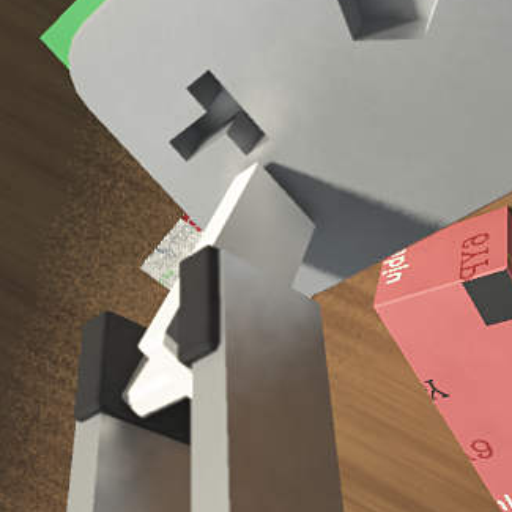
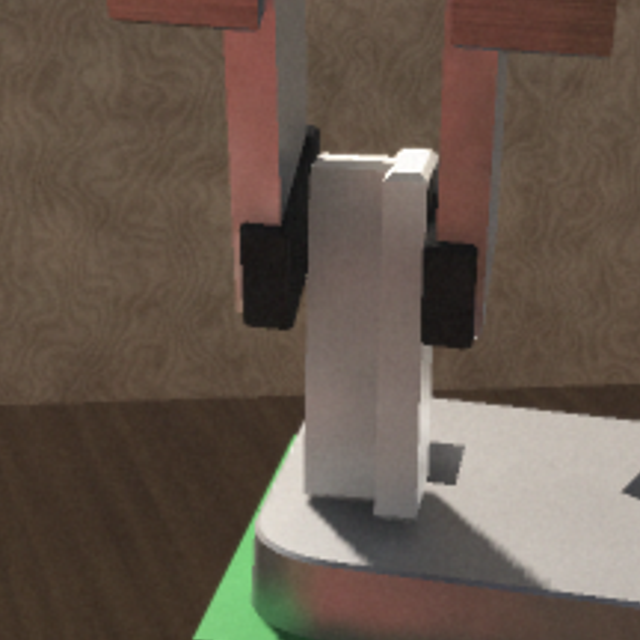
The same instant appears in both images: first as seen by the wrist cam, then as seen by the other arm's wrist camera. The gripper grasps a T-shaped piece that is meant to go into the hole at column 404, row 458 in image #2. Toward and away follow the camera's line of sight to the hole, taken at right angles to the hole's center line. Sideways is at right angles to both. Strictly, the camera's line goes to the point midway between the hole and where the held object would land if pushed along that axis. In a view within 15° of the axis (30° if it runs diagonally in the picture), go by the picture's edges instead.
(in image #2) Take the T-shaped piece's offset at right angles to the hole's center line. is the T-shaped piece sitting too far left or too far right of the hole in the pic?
too far left

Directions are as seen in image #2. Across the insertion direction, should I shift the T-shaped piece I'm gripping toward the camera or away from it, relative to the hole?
I should shift it away from the camera.

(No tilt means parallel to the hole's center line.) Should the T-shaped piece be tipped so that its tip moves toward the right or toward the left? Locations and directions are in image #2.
Its tip should move toward the left.

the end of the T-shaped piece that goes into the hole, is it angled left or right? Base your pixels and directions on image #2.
right

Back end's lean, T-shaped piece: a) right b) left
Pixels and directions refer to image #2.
b
